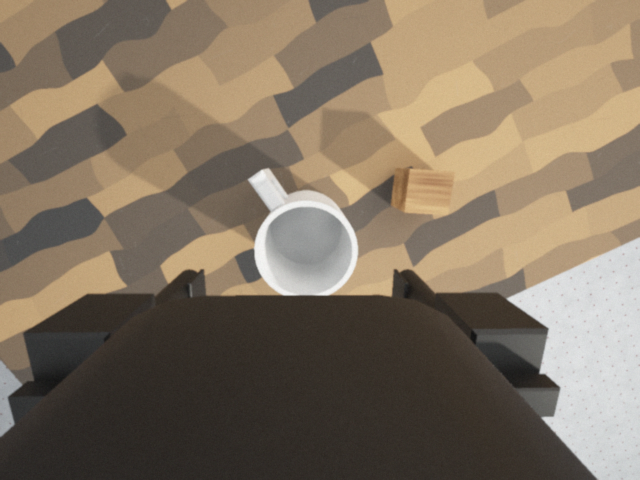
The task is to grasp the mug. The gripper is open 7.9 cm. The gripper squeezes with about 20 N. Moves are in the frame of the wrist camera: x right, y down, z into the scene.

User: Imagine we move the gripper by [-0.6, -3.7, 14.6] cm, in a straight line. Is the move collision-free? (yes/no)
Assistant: no
